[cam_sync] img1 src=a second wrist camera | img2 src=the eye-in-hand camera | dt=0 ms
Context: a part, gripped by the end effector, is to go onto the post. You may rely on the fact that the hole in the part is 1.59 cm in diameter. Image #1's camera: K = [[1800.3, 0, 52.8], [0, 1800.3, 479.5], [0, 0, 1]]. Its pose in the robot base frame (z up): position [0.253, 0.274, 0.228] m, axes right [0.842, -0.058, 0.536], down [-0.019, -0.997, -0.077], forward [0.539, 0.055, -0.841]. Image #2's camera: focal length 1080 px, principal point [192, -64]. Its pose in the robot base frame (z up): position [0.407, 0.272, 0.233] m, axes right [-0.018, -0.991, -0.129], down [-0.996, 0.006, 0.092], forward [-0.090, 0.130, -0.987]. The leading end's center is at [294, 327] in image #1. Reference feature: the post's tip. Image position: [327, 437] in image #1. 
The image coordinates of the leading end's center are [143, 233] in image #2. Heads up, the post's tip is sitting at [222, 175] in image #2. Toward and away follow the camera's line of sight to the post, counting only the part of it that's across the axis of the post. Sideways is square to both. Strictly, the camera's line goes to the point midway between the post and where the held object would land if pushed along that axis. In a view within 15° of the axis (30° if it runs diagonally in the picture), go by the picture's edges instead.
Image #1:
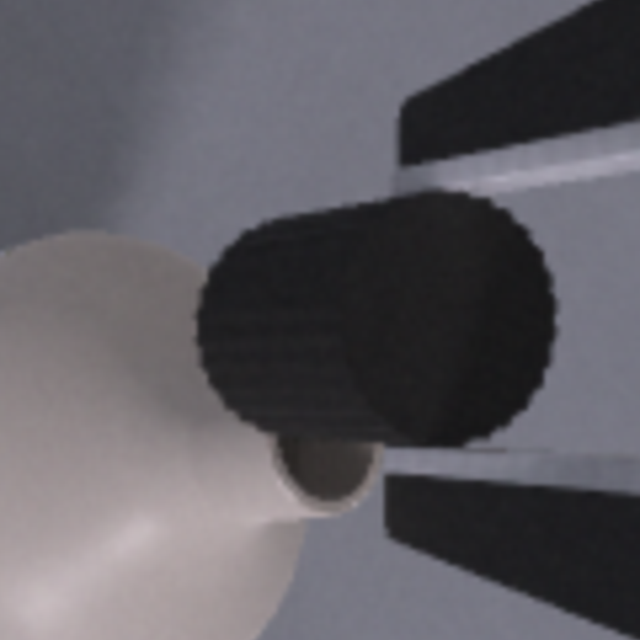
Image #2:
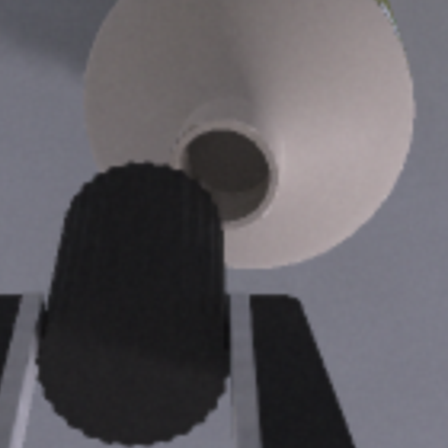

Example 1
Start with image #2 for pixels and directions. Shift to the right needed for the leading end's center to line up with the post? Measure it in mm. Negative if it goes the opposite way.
6
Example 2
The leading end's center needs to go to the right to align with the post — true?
yes
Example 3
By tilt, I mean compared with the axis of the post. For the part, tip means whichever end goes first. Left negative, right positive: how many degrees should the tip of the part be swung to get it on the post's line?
11.0°
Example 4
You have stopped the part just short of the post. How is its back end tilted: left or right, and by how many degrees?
Right, 11.0°
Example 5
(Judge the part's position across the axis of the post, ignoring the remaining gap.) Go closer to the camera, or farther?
Closer.
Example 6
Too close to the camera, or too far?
Too far.
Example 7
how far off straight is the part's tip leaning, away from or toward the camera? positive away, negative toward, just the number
-8.0°
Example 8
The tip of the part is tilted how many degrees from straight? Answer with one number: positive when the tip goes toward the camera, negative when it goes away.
+8.0°
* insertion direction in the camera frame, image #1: [-0.54, 0.08, 0.84]
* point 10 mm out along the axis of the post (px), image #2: [214, 202]
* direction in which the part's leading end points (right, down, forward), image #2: [0.00, -0.29, 0.96]
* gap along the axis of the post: 4 mm
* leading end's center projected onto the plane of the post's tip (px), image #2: [148, 222]
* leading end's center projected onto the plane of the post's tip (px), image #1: [267, 333]
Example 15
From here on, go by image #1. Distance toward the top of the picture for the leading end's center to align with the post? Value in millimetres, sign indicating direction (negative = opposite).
-10
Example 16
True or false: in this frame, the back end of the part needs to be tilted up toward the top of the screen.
True
